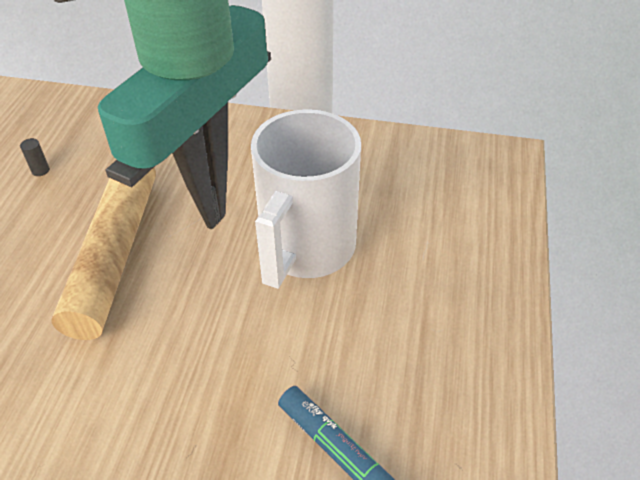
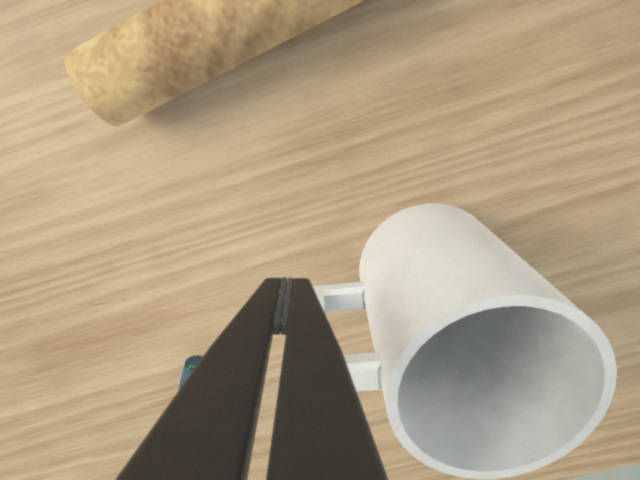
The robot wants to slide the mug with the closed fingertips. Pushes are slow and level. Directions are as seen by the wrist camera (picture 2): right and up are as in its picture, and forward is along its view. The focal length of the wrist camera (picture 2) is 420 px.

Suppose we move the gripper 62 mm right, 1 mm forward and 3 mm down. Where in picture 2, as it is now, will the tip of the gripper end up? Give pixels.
[468, 289]

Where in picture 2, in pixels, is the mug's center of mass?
[435, 310]

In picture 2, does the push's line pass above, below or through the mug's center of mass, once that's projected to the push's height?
Above it

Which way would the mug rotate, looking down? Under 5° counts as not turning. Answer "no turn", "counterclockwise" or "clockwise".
clockwise
